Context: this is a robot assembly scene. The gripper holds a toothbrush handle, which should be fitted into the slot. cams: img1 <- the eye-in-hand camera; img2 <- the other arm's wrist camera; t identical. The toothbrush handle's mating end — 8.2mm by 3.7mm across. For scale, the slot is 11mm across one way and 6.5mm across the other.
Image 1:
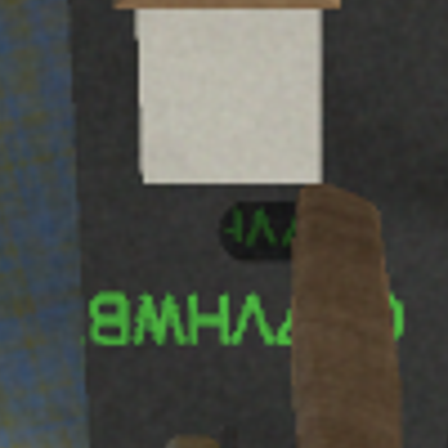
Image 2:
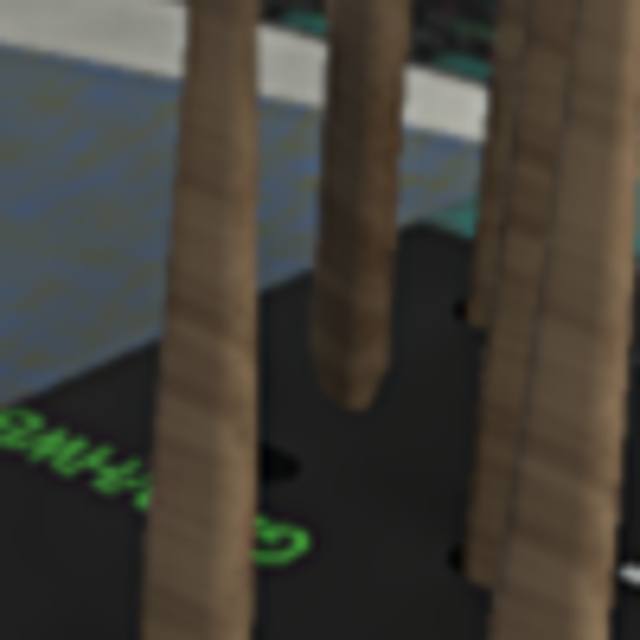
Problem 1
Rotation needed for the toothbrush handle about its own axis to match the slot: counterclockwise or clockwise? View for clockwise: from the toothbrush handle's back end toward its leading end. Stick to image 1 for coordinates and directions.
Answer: Counterclockwise
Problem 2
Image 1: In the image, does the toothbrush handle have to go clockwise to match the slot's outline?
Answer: No.
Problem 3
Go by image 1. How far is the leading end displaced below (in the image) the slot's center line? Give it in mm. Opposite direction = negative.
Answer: -4.8
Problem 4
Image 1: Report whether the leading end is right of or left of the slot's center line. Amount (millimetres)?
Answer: 6.5 mm right
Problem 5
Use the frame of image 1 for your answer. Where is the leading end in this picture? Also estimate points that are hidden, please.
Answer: (337, 199)
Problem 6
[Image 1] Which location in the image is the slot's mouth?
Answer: (272, 231)
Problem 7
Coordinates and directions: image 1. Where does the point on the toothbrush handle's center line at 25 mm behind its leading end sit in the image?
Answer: (340, 272)
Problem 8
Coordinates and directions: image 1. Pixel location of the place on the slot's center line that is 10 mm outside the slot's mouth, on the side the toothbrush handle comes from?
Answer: (270, 259)
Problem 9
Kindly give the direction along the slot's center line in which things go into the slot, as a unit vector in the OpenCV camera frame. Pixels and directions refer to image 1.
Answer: [0.00, -0.35, 0.94]
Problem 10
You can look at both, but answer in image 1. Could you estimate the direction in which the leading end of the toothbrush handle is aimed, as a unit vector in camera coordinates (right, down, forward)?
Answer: [0.00, -0.35, 0.94]
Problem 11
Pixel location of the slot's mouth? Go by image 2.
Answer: (240, 456)
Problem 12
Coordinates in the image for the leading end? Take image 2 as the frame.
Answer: (344, 398)
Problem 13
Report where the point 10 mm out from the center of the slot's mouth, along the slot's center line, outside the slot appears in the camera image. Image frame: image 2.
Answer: (246, 343)
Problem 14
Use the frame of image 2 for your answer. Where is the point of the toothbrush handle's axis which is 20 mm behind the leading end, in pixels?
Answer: (359, 163)
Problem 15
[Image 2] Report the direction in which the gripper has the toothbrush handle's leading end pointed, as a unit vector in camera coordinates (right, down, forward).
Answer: [0.02, 0.88, 0.47]
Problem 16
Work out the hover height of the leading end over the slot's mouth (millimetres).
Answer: 5.8
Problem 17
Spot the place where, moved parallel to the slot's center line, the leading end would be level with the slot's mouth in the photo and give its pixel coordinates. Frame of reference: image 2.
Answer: (340, 463)
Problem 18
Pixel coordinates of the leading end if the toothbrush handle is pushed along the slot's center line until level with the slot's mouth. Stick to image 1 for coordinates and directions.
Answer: (336, 185)
